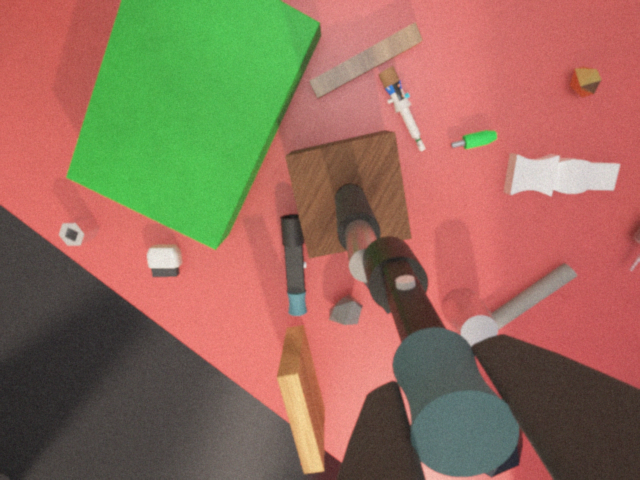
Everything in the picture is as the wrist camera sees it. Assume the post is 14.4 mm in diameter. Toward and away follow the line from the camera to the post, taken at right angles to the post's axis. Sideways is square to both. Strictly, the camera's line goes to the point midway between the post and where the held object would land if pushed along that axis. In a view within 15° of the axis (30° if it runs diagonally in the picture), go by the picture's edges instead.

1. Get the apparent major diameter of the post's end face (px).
37
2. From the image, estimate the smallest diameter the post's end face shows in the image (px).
34
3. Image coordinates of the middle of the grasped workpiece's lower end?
(387, 260)
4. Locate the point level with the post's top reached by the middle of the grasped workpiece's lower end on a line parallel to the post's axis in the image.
(387, 260)
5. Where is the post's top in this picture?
(367, 265)
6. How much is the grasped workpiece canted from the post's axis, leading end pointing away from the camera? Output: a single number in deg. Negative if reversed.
1
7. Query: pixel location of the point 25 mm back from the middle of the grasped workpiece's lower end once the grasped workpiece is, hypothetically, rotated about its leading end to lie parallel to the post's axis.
(398, 286)
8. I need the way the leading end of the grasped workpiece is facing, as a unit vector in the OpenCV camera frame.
[0.04, -0.28, 0.96]
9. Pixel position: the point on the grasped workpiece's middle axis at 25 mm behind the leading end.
(398, 285)
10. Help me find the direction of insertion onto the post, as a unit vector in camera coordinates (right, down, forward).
[0.04, -0.29, 0.96]
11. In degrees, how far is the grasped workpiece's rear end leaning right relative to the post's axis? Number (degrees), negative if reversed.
0
